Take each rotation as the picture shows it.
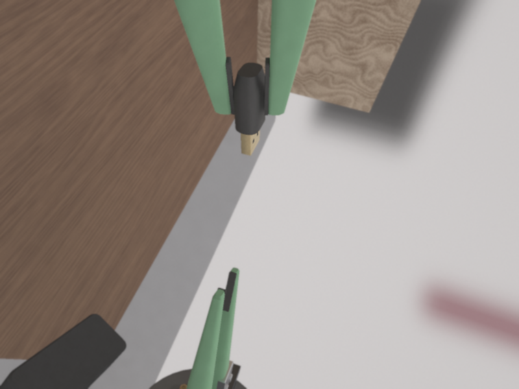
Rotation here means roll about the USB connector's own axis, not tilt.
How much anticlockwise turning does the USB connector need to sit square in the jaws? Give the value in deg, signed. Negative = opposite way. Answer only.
17
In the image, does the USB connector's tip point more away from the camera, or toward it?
Away
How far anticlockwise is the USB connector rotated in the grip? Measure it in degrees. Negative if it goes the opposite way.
-17
